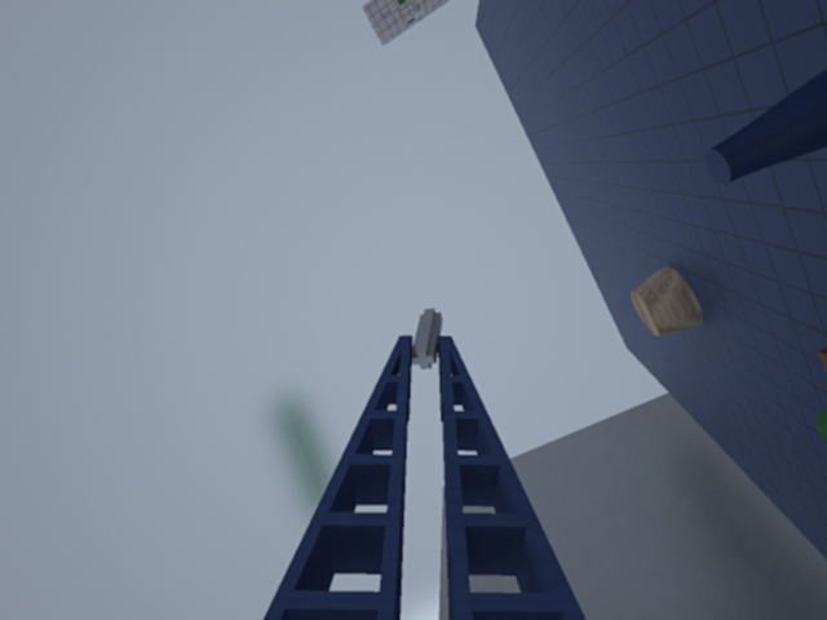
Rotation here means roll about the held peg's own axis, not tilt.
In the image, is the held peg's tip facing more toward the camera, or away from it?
away
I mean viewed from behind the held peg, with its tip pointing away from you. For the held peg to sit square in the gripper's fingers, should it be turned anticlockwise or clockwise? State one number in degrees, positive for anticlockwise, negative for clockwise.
-13
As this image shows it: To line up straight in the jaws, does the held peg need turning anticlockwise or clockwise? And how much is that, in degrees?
13° clockwise
